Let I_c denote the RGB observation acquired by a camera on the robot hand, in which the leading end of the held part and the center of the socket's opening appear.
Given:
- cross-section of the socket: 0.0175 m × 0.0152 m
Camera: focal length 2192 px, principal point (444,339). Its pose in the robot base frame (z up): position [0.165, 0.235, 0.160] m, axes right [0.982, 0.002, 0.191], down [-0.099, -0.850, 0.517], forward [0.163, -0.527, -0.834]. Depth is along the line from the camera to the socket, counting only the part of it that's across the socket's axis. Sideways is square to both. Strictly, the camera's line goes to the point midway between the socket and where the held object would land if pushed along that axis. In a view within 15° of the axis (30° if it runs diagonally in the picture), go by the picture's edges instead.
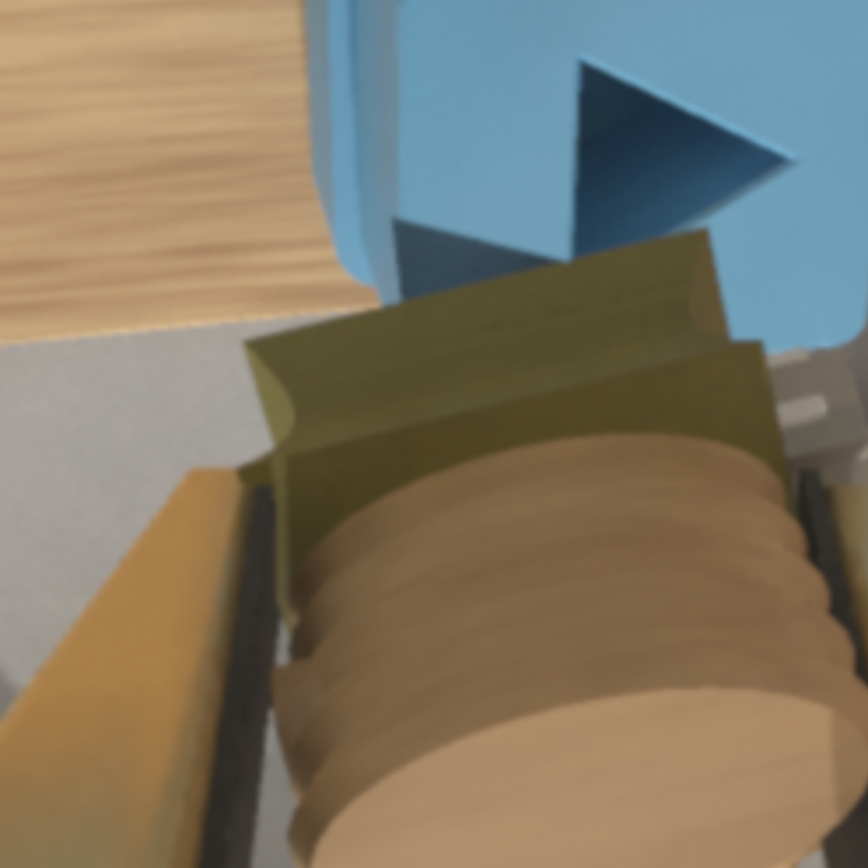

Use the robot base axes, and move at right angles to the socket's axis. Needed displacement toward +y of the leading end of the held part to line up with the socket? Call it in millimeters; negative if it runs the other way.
2

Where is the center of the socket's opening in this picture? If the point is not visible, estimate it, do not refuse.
(649,174)

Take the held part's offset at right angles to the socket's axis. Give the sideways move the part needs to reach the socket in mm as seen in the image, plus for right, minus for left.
+13 mm

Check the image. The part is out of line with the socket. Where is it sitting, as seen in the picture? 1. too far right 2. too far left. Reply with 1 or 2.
2

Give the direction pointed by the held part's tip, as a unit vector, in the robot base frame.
[0.13, -0.14, -0.98]

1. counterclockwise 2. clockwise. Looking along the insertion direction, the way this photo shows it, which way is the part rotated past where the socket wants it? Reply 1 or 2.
1

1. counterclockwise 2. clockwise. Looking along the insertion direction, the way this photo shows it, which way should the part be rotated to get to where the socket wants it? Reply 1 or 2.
2

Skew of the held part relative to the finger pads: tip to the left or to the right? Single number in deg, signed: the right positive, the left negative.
-4.2

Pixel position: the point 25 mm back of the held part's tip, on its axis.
(523,491)

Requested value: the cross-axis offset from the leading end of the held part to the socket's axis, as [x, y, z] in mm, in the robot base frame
[13.6, 2.0, 0.0]

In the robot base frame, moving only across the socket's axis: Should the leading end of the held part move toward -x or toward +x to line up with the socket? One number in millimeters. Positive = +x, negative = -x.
14

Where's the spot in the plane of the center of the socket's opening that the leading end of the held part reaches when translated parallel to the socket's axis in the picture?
(450,218)

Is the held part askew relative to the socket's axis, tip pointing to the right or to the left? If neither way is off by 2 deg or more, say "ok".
right

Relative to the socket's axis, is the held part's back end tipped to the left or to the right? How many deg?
3.3 deg left

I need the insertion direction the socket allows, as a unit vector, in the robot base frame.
[0.00, 0.00, -1.00]

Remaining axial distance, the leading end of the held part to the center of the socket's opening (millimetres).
11 mm

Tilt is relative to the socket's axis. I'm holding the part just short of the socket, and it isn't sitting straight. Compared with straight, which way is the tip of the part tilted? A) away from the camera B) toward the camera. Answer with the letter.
A

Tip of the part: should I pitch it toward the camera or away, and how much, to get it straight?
Toward, 10.2°
